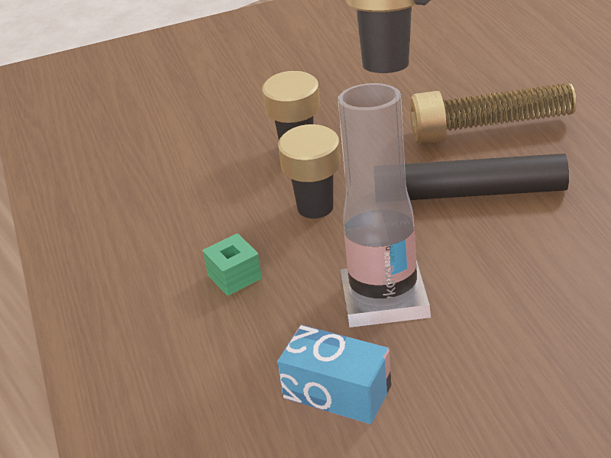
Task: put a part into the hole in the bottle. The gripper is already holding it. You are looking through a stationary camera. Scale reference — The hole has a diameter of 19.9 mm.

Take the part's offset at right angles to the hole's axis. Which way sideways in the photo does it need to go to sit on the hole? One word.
left
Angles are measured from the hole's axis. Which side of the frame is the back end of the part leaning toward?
Right
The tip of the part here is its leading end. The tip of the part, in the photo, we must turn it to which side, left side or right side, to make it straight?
right
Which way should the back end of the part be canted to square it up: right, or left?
It should be canted left.
